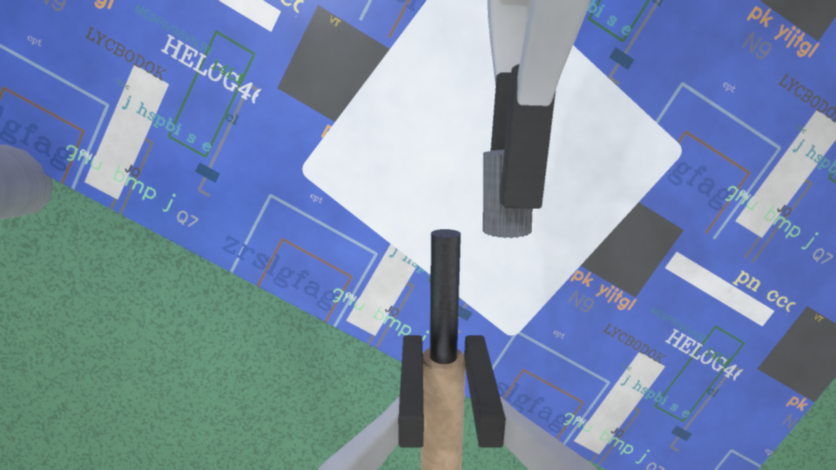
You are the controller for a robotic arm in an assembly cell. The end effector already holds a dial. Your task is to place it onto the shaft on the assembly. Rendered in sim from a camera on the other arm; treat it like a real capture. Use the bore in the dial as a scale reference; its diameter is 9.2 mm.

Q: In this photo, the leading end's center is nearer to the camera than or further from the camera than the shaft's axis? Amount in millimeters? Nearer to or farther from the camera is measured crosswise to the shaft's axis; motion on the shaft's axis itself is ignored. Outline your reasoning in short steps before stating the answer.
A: Leading end at (506, 231), shaft at (445, 233)
Gap along the axis ≈ 0.5 mm
Pushed straight on, it lands at (506, 232)
Its miss has a component of 3.0 px further from the camera
Scale that way ≈ 0.96 px/mm
Offset = 3.0 / 0.96 = 3.1 mm
Final answer: further, 3.1 mm
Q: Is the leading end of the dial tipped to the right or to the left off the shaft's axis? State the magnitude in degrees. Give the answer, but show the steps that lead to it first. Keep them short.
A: Leading end at (506, 231)
10 mm back along its center line: (507, 197)
If it were straight, that would be at (509, 197)
The difference has a component of 1.5 px to the left
At about 3.56 px/mm, that's 1.5 / 3.56 = 0.4 mm
Its rear end leans asin(0.4 / 10) = 2° that way, so its leading end points to the right
Final answer: right, 2°
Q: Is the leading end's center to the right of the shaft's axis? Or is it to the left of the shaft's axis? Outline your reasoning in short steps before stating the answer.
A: Leading end at (506, 231), shaft at (445, 233)
Gap along the axis ≈ 0.5 mm
Pushed straight on, it lands at (506, 232)
Its miss has a component of 60.8 px to the right
Scale that way ≈ 3.44 px/mm
Offset = 60.8 / 3.44 = 17.7 mm
Final answer: right
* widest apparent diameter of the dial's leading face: 45 px
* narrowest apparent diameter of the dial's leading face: 13 px
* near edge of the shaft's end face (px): (444, 237)
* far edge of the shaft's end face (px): (447, 228)
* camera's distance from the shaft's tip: 11.9 cm
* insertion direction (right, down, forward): [0.00, 0.96, 0.28]
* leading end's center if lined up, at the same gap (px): (445, 231)
